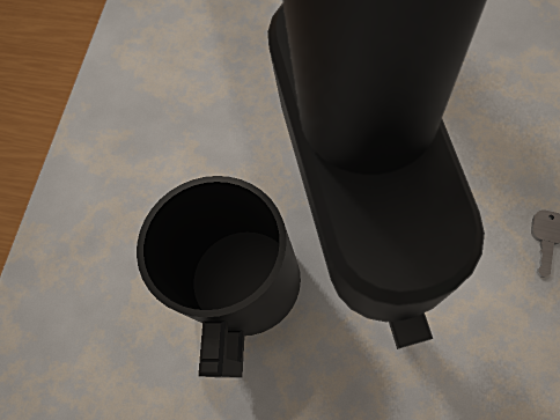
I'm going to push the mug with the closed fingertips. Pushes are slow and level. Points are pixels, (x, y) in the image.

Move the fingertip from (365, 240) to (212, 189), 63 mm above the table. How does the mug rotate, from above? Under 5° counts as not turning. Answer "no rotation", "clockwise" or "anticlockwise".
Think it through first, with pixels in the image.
In the image, it goes mostly left.
The center of mass is at (233, 277). Projected to the push's height, it's at (219, 263).
The push's line passes above the center of mass.
Pushing left, above the center of mass, turns it counterclockwise.
Answer: anticlockwise
